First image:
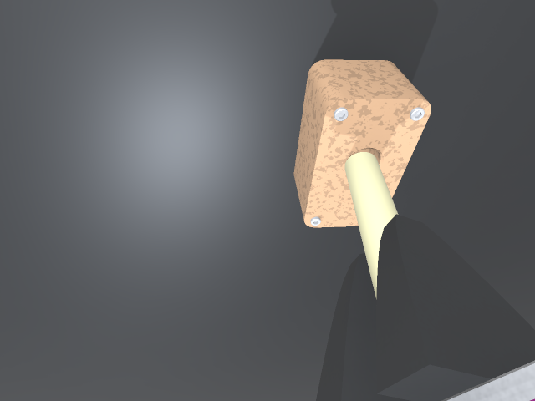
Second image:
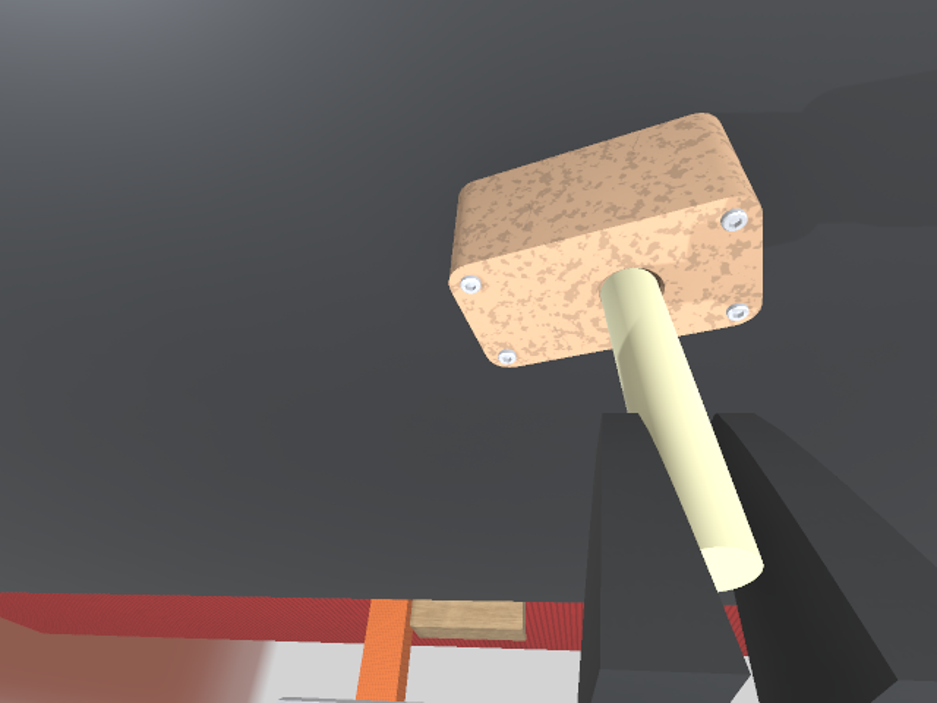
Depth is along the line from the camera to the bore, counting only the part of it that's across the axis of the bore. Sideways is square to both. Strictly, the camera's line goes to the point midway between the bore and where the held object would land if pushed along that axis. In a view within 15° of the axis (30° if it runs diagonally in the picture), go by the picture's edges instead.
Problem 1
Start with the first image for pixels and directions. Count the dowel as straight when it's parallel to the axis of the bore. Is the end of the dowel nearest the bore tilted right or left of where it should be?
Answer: right
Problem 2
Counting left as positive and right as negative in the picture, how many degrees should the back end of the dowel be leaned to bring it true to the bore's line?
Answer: -4°
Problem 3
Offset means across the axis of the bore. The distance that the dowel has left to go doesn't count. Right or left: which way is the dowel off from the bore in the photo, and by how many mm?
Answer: Left, 1.4 mm
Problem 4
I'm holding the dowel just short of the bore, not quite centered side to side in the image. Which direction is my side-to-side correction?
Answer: Rightward.
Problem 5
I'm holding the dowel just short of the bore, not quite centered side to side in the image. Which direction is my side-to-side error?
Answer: Leftward.
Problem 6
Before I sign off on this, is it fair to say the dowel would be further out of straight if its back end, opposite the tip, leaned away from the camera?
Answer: No
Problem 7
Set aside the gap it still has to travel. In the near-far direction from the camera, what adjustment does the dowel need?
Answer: Move it farther from the camera.
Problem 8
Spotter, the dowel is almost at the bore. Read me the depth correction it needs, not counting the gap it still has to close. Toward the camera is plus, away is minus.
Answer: -0.8 mm
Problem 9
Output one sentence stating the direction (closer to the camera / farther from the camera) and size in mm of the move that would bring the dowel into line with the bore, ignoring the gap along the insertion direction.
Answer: Move it 0.8 mm farther from the camera.
